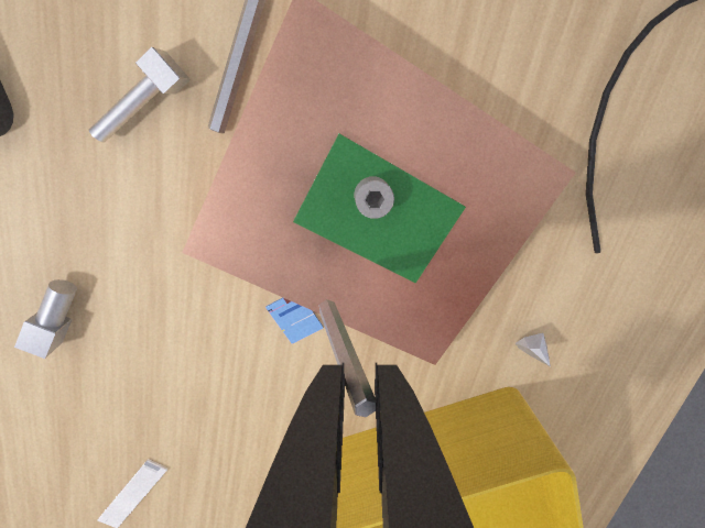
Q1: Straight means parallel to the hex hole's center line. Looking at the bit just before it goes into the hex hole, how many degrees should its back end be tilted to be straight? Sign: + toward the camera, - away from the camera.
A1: +5°
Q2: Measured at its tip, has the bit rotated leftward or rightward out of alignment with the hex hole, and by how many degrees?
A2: Leftward, 10°
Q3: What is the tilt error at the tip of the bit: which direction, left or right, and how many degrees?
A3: Left, 10°
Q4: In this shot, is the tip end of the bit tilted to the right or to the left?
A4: It's tilted to the left.
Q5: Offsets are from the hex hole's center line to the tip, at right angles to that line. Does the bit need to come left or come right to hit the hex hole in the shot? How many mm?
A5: Right, 32 mm
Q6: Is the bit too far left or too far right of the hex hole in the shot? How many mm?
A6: Left, 32 mm
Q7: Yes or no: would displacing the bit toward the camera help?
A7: Yes
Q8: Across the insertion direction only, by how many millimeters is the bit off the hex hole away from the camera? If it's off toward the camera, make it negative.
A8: +44 mm
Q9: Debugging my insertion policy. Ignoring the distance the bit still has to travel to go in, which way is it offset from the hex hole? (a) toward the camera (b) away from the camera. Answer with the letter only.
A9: b
